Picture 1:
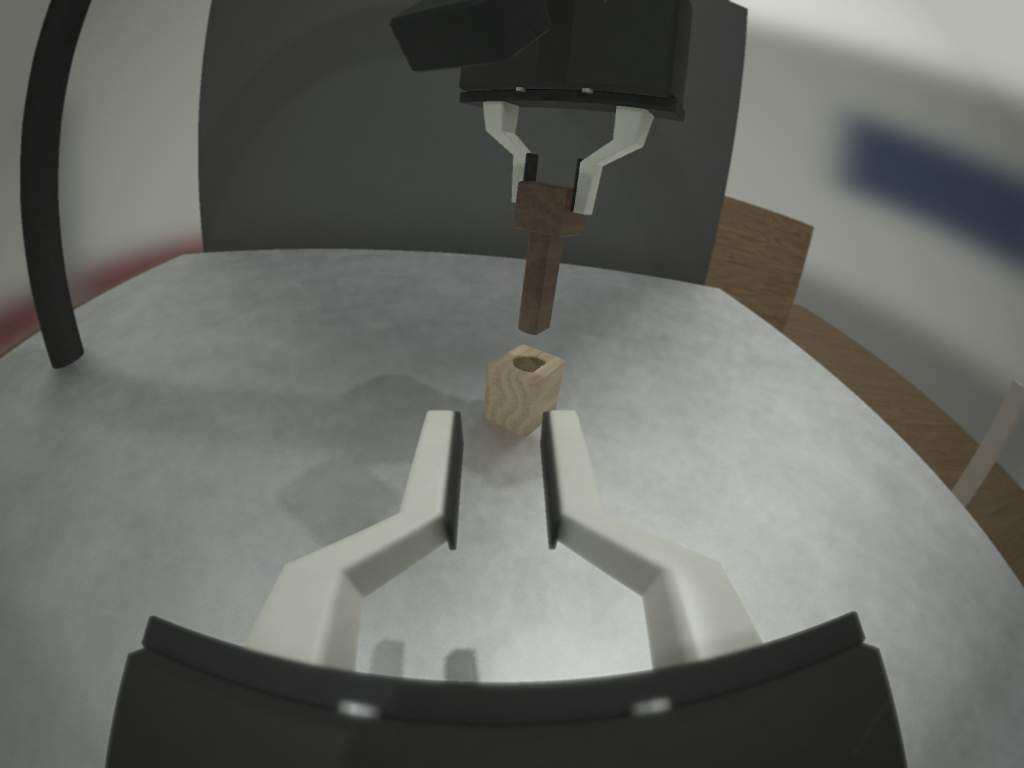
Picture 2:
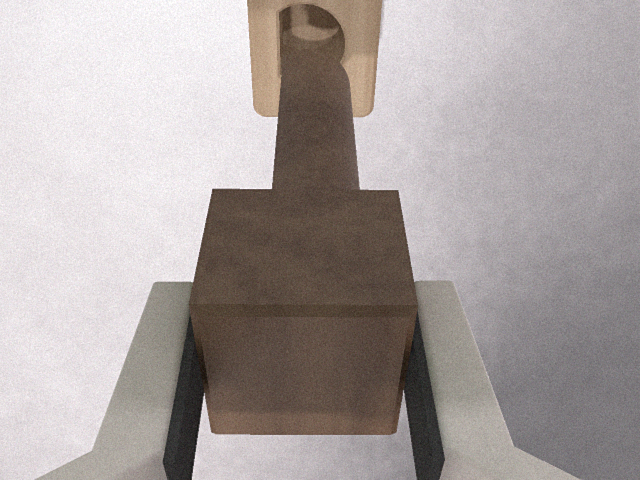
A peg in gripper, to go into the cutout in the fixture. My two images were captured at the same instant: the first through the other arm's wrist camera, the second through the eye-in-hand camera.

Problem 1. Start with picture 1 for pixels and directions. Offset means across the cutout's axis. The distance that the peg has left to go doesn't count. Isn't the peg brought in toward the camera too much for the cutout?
No
